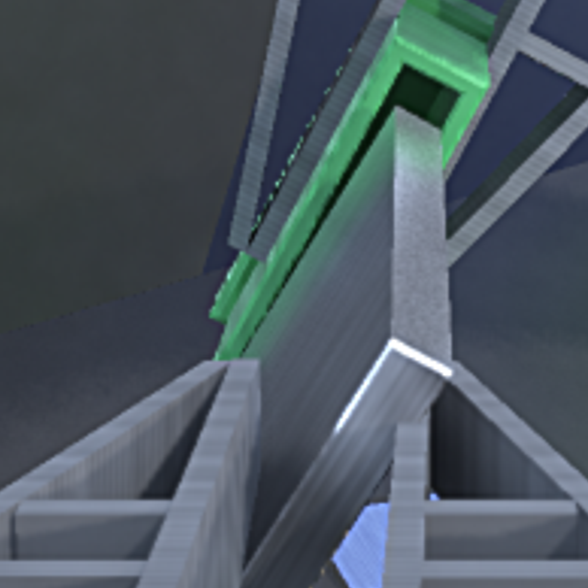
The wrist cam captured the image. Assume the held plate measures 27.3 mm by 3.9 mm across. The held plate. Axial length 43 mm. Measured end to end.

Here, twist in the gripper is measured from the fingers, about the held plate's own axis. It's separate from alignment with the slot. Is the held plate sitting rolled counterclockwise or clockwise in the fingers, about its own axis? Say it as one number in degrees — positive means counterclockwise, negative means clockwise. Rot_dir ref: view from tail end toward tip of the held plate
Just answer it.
-31
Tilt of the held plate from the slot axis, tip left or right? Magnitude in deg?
left, 2 degrees
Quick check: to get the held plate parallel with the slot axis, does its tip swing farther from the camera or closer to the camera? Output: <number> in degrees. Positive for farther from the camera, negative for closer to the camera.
5
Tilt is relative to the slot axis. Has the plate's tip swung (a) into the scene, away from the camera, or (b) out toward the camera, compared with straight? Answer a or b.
b
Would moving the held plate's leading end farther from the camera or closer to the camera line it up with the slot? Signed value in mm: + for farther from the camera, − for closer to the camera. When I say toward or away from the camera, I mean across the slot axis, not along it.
-1.9
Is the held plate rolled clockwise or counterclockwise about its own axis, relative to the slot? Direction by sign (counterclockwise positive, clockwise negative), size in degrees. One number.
-2
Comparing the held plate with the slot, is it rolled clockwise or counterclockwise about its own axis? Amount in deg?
clockwise, 2 degrees
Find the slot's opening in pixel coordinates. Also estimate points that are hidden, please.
(345, 237)
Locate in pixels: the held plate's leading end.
(328, 262)
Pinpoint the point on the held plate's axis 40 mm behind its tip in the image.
(301, 522)
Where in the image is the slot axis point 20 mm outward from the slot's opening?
(329, 316)
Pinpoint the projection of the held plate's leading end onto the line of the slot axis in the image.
(344, 242)
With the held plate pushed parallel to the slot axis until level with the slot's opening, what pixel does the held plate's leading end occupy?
(329, 257)
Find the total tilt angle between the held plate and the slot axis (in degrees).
6 degrees
